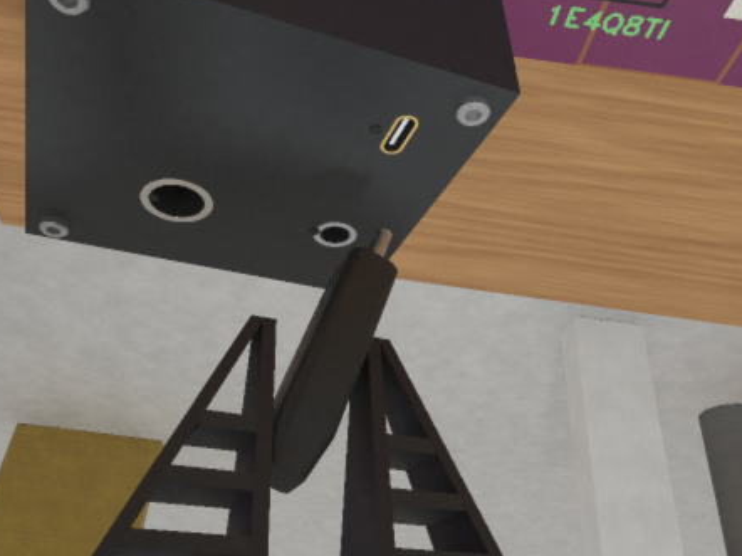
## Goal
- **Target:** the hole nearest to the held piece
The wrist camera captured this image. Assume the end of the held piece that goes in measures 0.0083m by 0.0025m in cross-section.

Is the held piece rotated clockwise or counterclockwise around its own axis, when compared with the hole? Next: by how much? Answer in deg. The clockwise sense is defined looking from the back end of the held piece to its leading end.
1 degree clockwise

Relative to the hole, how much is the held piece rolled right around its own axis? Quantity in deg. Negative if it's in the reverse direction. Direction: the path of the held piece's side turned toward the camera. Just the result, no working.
1
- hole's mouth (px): (399, 135)

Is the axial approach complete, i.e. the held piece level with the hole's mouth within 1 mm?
no
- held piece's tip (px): (377, 241)
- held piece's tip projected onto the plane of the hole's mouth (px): (375, 171)
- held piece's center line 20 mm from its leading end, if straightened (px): (380, 354)

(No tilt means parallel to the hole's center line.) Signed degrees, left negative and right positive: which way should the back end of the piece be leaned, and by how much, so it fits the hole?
+19°

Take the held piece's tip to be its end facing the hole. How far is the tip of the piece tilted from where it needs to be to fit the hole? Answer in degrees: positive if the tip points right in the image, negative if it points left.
+19°

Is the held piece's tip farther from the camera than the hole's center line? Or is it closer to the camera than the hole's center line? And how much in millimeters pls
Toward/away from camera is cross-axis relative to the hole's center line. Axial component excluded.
9 mm farther
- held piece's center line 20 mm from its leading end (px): (335, 339)
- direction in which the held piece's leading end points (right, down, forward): [0.32, -0.70, 0.64]

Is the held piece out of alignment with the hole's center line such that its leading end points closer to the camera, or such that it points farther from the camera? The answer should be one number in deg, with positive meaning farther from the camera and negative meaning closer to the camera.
9

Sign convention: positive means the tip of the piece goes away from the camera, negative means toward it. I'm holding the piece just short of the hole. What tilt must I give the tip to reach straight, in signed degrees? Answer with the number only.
-9
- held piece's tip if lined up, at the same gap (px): (403, 207)
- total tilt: 21 degrees
